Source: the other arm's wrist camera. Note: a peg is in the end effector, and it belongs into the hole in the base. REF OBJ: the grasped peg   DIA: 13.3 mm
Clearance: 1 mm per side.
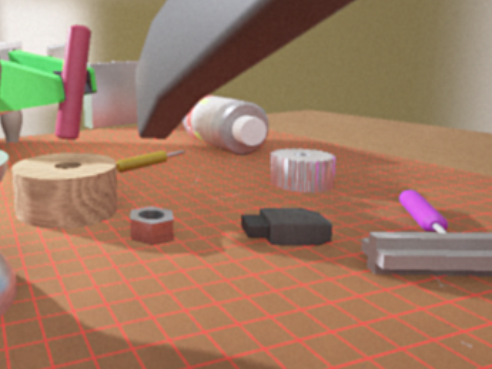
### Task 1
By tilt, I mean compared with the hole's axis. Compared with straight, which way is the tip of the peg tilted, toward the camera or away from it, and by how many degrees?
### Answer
Toward the camera, 8°

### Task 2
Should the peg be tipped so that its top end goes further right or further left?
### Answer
left

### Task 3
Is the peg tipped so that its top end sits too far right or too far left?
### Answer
right

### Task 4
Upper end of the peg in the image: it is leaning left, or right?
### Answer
right
